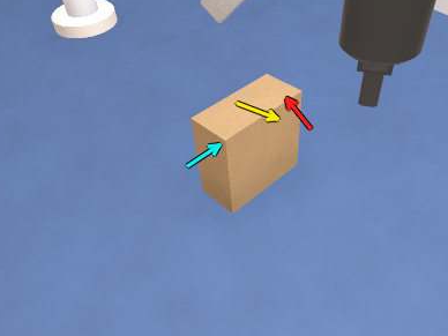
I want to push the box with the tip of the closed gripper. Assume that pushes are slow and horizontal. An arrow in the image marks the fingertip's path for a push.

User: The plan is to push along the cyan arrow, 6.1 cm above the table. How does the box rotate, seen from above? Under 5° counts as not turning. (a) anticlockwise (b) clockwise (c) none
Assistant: c
